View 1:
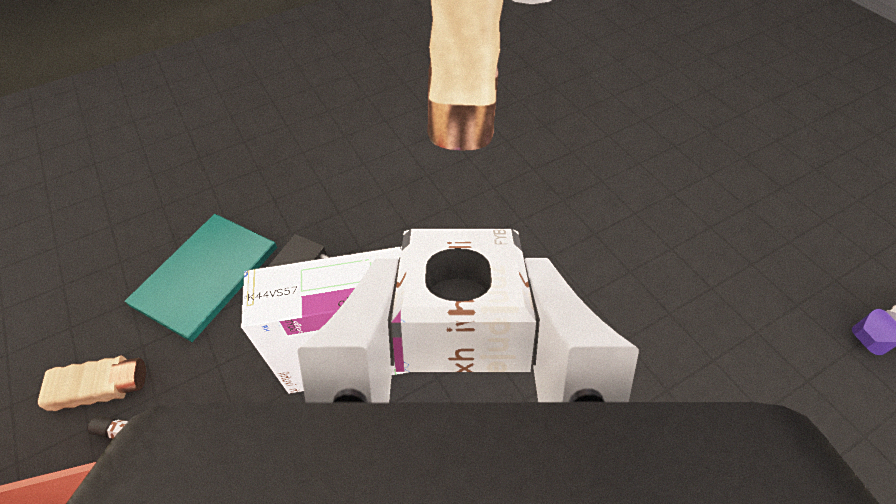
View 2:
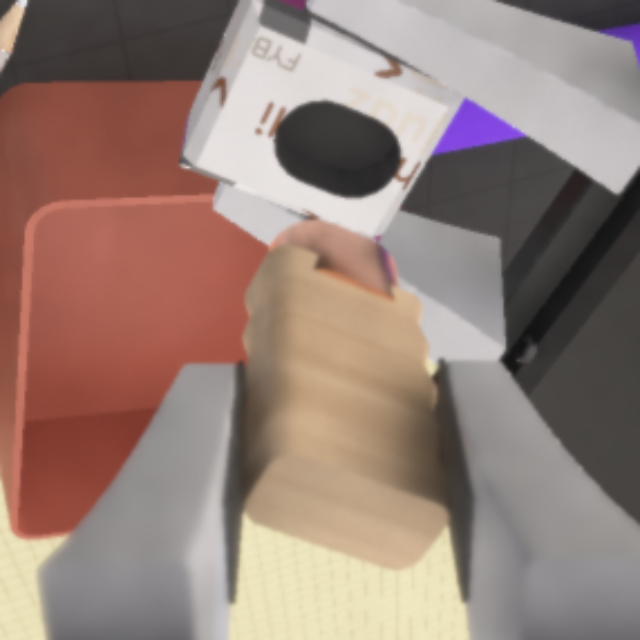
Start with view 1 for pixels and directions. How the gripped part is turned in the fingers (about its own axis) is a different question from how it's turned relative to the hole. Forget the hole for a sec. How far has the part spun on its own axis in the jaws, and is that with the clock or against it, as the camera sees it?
27 degrees with the clock
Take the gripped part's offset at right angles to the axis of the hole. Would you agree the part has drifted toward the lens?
No
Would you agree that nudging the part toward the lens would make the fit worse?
No
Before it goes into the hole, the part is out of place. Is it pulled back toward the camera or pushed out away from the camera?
Pushed out
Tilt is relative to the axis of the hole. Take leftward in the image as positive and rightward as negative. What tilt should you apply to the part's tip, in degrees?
-2°
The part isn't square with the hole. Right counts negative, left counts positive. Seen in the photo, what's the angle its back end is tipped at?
-2°
